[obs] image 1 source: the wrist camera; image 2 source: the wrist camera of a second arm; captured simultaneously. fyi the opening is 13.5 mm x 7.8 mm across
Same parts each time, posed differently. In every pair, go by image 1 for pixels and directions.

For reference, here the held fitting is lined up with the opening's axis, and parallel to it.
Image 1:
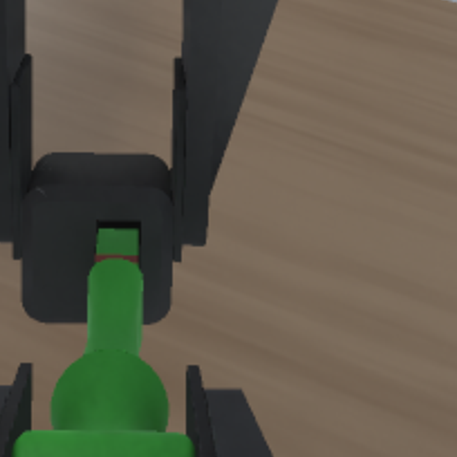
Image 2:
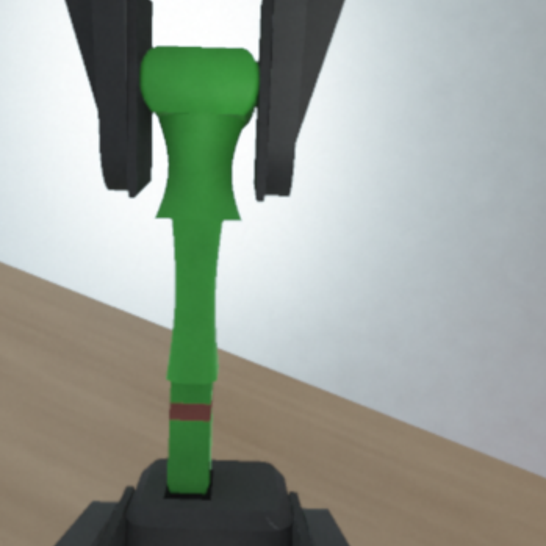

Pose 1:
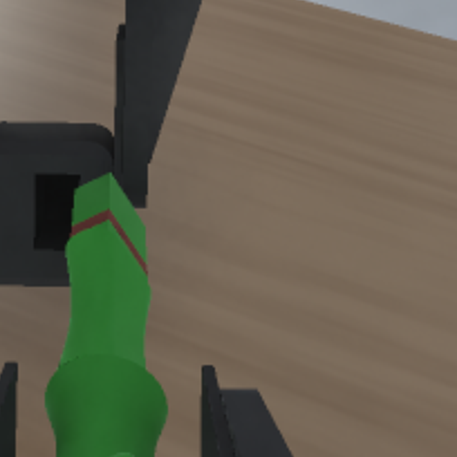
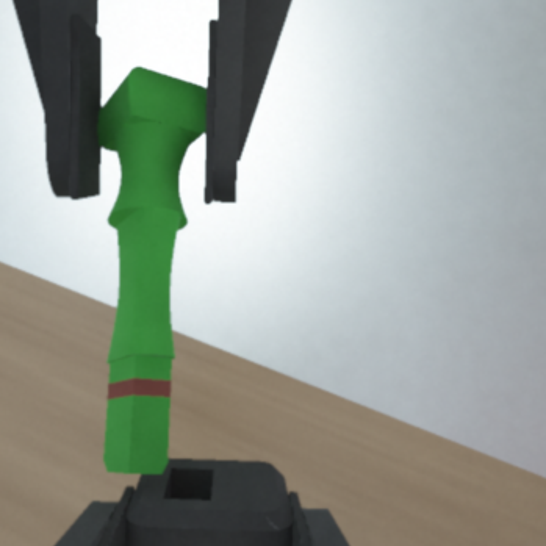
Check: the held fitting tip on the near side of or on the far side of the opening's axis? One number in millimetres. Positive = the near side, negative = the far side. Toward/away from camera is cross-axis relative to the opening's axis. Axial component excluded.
4.4
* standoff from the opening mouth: 2.5 mm

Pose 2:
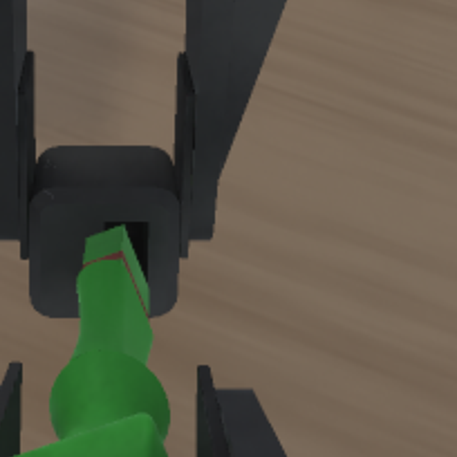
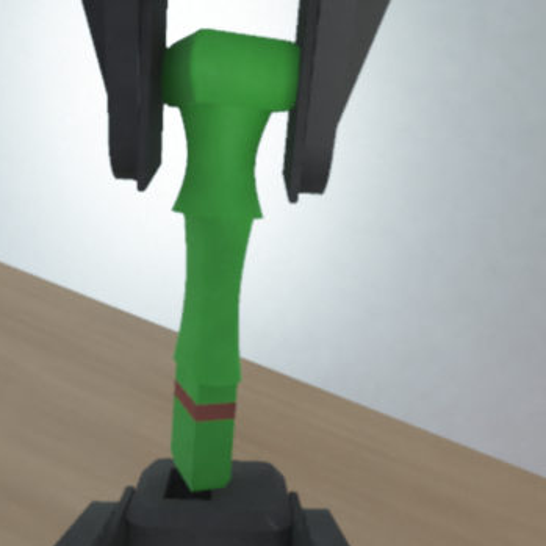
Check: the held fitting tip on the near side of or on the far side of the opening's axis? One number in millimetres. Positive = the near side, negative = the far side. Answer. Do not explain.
0.7
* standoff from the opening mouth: 1.9 mm

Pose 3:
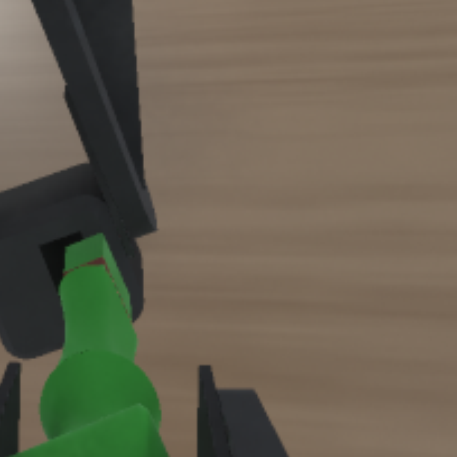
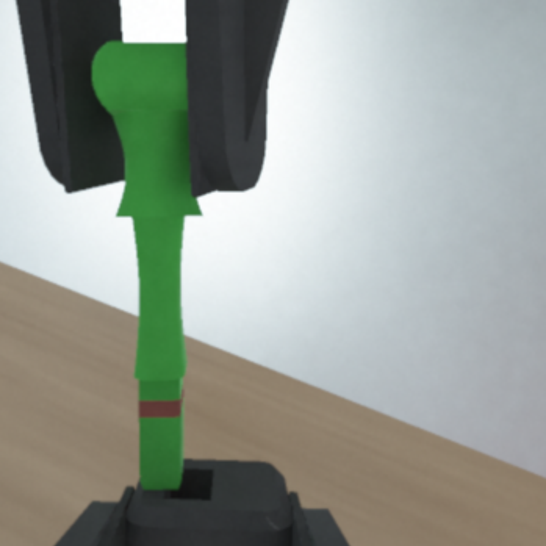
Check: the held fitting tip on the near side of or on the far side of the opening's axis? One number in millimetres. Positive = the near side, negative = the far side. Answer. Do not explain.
1.9
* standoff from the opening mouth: 0.9 mm

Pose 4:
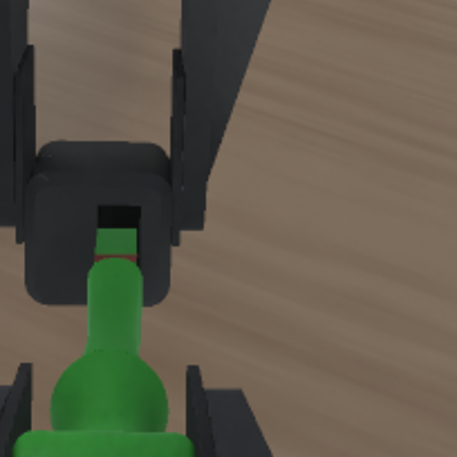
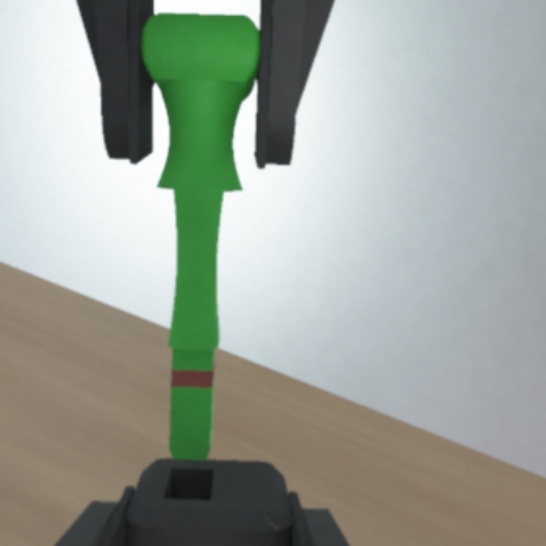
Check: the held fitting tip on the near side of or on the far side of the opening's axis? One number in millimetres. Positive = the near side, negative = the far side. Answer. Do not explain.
-0.5
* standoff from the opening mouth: 5.9 mm

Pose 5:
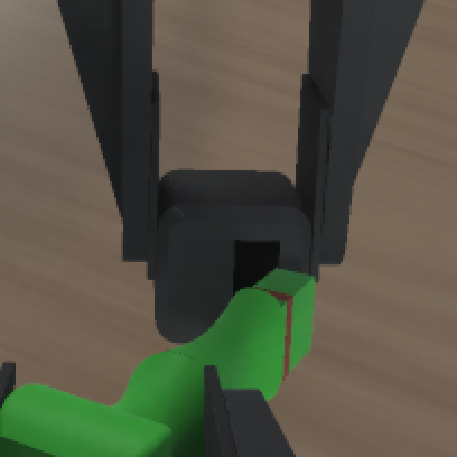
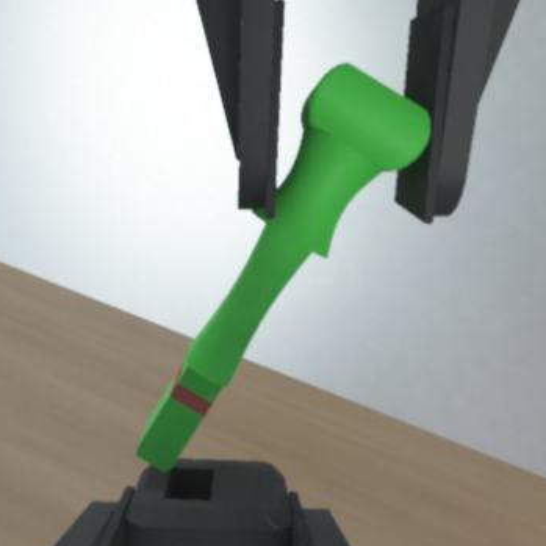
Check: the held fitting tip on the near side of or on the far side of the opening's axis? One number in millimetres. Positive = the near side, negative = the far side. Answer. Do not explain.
-4.5
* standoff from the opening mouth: 4.6 mm
